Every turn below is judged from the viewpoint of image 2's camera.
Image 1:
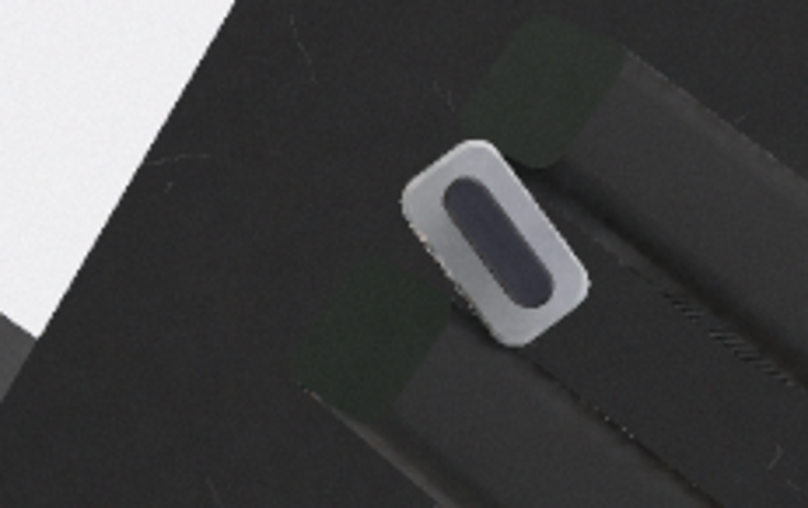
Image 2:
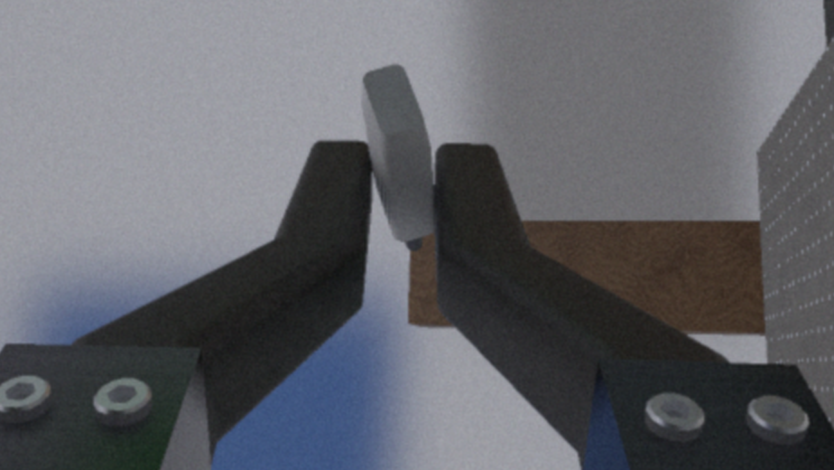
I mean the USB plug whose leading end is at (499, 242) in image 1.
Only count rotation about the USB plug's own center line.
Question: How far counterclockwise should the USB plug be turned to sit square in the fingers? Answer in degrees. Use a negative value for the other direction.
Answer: -19

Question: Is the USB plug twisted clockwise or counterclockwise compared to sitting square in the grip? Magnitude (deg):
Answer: Counterclockwise, 19°
